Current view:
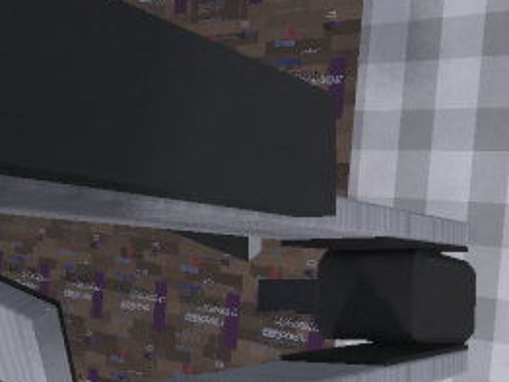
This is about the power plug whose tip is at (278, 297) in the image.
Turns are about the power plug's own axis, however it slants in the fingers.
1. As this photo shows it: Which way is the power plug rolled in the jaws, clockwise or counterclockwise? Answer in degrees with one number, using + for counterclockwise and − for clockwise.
-5
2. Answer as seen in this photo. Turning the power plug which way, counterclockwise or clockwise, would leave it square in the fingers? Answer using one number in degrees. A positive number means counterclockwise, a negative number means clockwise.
5
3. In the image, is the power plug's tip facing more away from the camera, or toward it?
away
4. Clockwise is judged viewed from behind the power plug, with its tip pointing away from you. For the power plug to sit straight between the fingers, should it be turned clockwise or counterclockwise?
counterclockwise
